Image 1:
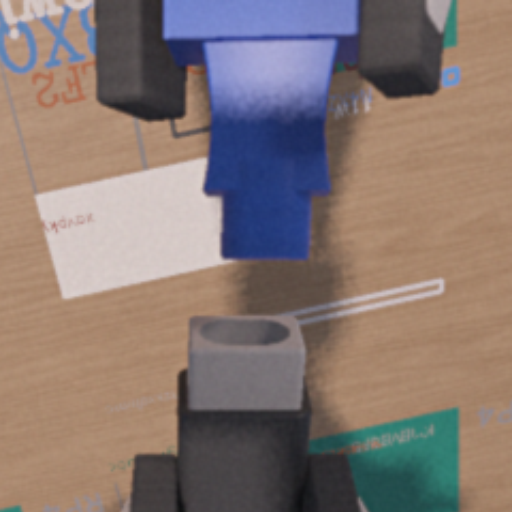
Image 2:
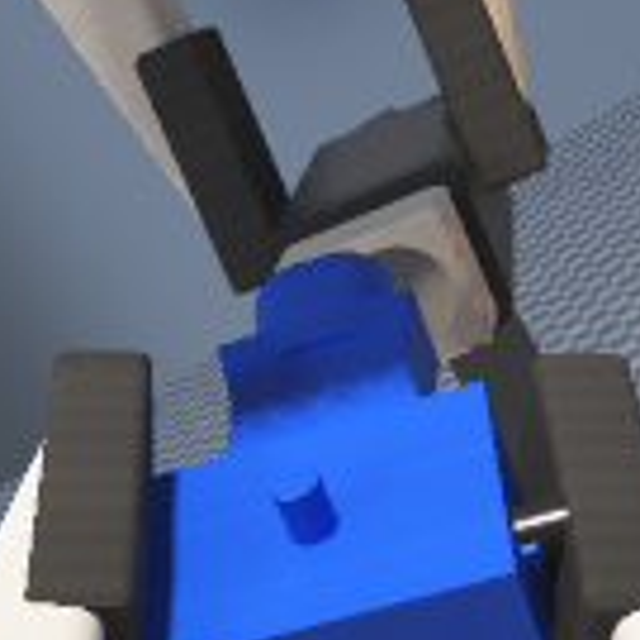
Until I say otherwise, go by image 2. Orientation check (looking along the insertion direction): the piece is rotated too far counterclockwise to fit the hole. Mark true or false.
False

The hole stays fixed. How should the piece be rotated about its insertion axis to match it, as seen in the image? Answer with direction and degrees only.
counterclockwise 6 degrees

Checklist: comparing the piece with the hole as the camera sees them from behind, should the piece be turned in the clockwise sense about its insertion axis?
No

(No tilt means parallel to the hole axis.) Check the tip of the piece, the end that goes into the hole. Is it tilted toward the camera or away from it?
Toward the camera

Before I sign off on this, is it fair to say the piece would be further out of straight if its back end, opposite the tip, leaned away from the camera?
Yes

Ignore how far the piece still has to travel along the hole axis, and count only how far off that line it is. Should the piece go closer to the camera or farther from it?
Farther

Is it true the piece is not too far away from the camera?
Yes

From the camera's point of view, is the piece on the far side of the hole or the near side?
The near side

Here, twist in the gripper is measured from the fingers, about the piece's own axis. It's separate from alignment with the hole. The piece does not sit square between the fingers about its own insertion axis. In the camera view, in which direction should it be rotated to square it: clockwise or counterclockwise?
Clockwise

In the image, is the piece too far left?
Yes

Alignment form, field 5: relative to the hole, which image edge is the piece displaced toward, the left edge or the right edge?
Left edge

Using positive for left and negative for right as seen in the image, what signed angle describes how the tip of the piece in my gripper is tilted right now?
12°

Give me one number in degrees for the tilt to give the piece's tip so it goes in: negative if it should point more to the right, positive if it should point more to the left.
-12°
